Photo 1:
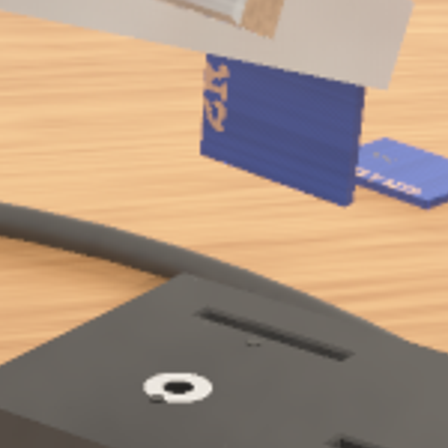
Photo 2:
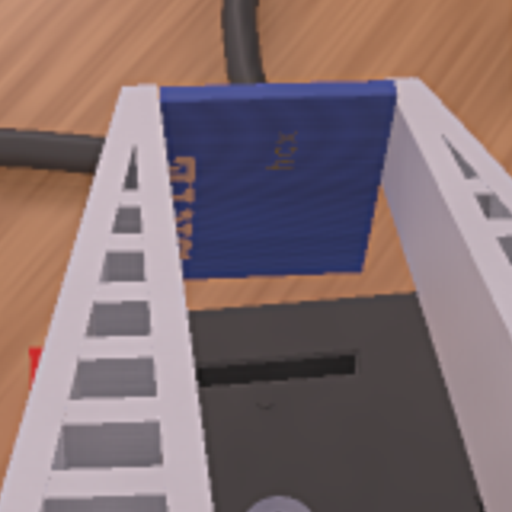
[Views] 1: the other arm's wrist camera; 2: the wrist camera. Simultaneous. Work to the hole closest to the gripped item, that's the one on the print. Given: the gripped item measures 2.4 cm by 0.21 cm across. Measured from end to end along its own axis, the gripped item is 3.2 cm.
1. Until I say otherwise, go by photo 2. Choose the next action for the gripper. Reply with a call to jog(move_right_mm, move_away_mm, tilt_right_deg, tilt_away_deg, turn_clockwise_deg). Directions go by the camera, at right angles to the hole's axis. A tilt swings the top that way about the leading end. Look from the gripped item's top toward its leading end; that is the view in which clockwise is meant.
jog(0.1, 0.2, -4, 0, 0)
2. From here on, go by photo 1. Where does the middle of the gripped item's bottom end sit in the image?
[275, 179]
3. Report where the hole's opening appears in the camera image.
[272, 333]
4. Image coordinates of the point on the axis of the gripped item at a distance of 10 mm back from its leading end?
[281, 109]
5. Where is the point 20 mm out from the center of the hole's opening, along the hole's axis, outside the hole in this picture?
[276, 199]
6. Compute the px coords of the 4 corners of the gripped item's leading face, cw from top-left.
[199, 155], [208, 151], [353, 204], [345, 208]
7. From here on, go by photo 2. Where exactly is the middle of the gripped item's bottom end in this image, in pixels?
[259, 270]
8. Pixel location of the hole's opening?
[262, 370]
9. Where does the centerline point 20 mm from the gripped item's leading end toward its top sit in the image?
[271, 164]
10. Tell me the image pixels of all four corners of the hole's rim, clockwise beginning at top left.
[165, 368], [356, 352], [358, 371], [167, 387]
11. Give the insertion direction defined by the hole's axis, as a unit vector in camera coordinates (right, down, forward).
[0.06, 0.62, 0.79]
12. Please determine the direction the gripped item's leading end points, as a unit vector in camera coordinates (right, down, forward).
[-0.01, 0.61, 0.79]
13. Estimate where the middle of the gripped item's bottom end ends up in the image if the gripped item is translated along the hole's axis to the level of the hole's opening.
[261, 371]
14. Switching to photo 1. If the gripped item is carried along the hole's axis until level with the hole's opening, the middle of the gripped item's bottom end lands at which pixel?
[271, 333]
